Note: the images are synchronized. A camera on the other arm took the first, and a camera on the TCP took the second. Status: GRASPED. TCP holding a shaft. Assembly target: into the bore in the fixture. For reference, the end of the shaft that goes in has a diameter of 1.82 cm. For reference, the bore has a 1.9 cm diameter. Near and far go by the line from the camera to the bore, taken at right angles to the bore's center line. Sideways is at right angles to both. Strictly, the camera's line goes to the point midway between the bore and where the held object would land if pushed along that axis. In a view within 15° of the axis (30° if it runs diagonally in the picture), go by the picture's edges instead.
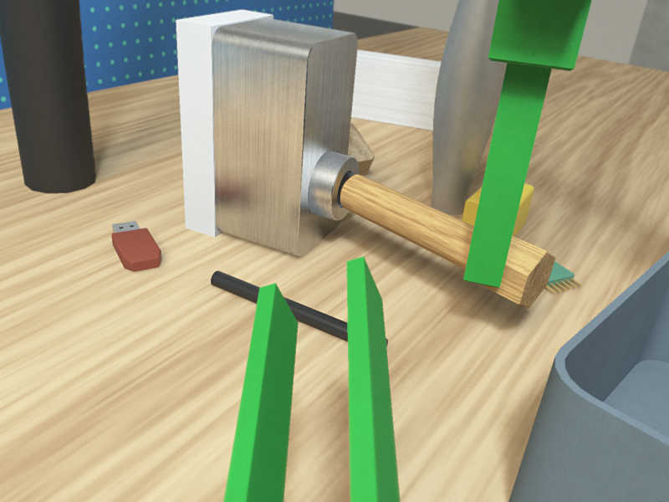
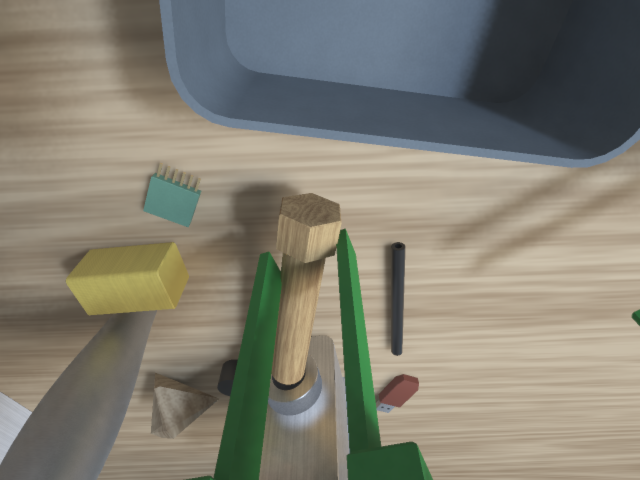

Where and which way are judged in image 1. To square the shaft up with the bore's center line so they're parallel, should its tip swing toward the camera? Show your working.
If it were straight, the shaft would be seen about 69° from end-on
It's seen about 53° from end-on
Its rear end leans 69 - 53 = 16° toward the camera, so its tip points away from the camera
So: Yes
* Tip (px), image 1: [350, 190]
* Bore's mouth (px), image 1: [345, 189]
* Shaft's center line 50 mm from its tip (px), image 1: [430, 229]
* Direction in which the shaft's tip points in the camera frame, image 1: [-0.71, -0.41, 0.57]
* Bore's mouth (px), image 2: [288, 374]
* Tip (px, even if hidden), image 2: [287, 371]
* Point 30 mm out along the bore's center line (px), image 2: [274, 339]
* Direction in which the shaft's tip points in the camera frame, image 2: [-0.14, 0.82, 0.56]
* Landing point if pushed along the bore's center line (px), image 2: [288, 373]
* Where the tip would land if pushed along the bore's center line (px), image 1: [345, 189]

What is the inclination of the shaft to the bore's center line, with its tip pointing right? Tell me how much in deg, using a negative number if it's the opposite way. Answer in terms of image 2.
-17
